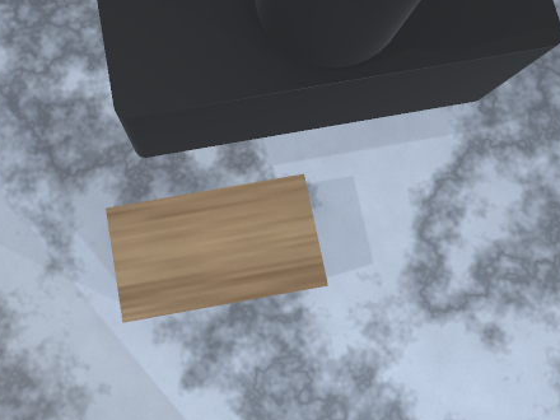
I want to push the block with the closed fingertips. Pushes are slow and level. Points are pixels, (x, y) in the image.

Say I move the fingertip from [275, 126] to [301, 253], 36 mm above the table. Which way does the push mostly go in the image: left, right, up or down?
down

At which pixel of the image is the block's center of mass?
[214, 252]

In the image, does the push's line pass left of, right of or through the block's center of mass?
Right of it

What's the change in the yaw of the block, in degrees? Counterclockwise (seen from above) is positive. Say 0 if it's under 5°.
-36
